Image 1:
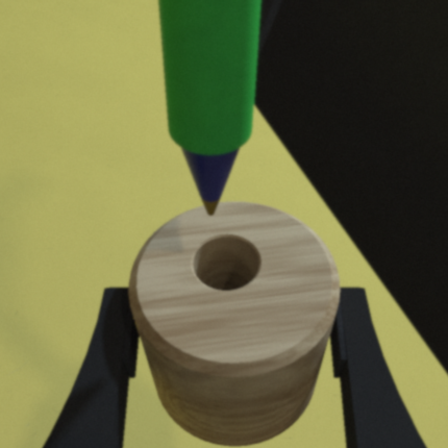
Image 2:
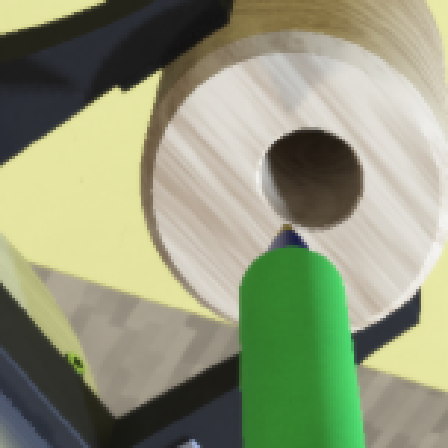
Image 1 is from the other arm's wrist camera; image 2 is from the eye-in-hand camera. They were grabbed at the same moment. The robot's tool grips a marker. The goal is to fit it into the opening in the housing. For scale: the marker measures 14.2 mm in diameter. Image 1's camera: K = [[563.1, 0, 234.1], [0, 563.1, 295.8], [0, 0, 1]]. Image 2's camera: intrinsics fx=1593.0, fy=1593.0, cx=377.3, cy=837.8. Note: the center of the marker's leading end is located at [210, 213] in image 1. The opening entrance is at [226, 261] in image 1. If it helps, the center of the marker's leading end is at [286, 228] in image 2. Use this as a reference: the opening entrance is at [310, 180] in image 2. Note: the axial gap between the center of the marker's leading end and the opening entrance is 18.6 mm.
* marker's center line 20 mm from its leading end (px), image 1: [210, 128]
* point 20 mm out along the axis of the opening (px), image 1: [224, 201]
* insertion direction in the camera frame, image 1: [0.01, 0.54, 0.84]
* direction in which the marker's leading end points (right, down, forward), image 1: [-0.03, 0.60, 0.80]
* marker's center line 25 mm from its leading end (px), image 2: [293, 315]
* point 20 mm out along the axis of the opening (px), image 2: [306, 242]
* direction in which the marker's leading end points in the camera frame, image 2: [-0.08, -0.72, 0.69]
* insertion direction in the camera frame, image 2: [0.00, -0.73, 0.69]
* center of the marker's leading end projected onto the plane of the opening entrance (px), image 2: [291, 171]
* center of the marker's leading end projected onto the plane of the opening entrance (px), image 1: [214, 267]
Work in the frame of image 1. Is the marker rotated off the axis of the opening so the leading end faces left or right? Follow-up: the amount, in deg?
2° left
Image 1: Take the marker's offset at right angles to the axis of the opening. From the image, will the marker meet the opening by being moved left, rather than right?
No
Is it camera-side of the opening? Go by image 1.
Yes.
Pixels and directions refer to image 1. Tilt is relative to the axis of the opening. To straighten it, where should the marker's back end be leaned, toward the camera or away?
It should be leaned toward the camera.
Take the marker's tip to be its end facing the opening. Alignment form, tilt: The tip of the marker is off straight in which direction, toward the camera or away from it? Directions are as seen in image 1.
The tip is off straight by 4° toward the camera.
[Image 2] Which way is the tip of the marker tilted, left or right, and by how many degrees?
Left, 4 degrees
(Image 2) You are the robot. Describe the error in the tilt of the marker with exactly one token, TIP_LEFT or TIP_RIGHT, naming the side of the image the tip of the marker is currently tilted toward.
TIP_LEFT
